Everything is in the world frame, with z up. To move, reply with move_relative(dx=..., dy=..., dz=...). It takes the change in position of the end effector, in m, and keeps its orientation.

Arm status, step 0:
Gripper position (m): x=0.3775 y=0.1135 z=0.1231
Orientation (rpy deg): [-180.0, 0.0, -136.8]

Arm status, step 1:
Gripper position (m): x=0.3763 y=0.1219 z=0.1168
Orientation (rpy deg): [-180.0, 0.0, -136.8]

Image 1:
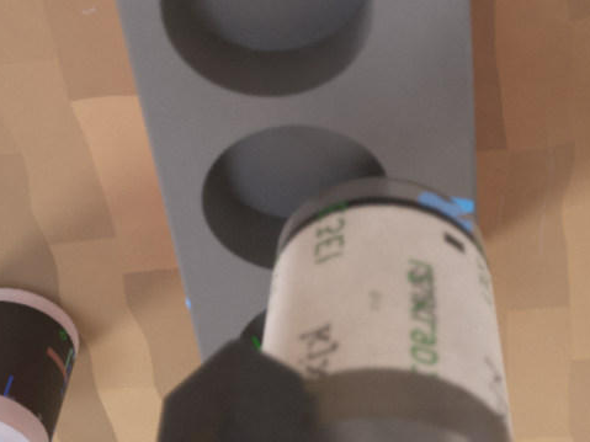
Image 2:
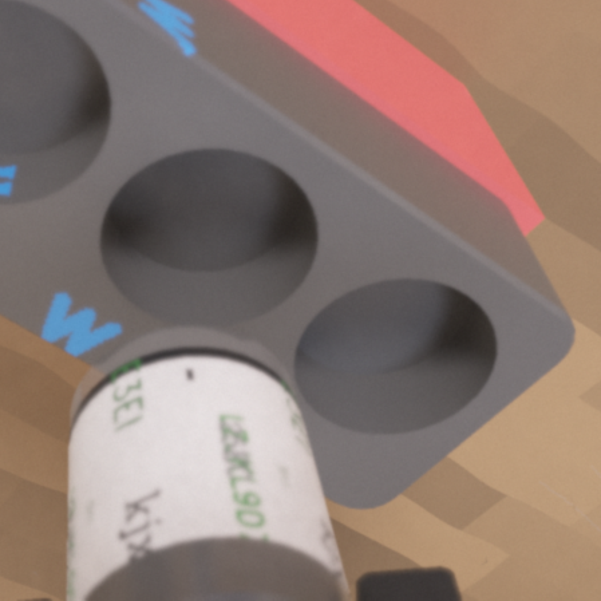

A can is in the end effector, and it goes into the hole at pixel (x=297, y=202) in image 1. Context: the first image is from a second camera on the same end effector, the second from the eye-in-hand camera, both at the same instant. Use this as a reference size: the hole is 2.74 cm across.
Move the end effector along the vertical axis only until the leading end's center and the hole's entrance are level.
move_relative(dx=0.0000, dy=0.0000, dz=-0.0151)
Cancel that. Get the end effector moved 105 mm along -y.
move_relative(dx=0.0000, dy=-0.1050, dz=0.0000)
